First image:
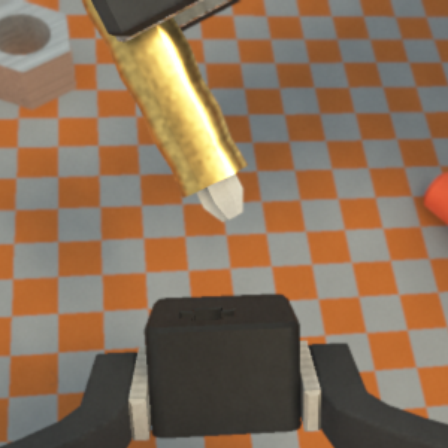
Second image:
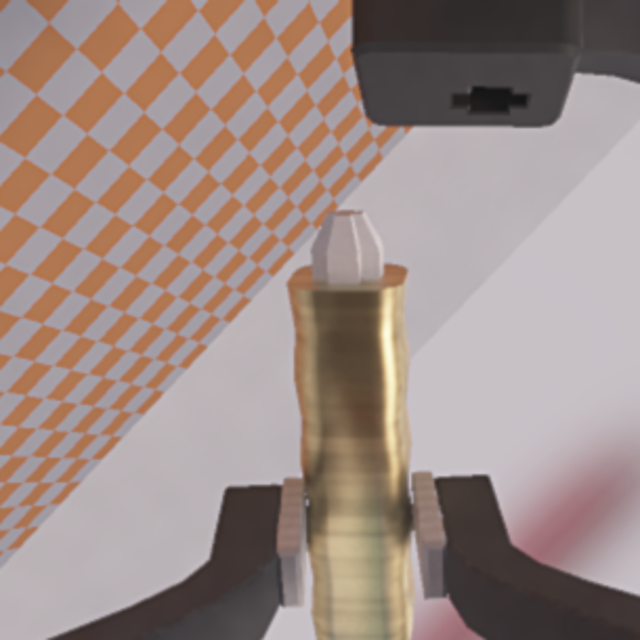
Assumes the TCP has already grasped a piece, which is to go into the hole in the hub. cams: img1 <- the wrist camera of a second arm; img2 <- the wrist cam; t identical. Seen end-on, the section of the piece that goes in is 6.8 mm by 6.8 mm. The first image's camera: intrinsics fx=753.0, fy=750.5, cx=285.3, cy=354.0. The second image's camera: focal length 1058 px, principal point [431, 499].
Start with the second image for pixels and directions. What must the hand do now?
Tilt the piece's rear end 24.5 degrees to the near side, pivoting on its tip. Turn it 2.8 degrees clockwise, as seen from its rear end. Shift the piece 14.3 mm right and 4.1 mm to the far side. Then push it straight in.

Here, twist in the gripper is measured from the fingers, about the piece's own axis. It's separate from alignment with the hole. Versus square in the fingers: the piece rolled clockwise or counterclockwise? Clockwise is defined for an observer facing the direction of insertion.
Counterclockwise
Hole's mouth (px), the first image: [207, 313]
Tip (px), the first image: [232, 216]
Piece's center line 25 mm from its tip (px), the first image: [156, 65]
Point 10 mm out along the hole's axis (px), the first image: [203, 245]
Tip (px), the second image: [345, 212]
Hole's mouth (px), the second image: [489, 101]
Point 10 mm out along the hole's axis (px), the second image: [488, 200]
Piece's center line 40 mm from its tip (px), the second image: [362, 568]
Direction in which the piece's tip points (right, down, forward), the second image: [-0.01, -0.90, -0.44]
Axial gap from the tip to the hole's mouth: 12.5 mm
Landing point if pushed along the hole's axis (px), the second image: [346, 84]
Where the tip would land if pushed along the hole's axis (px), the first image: [235, 293]
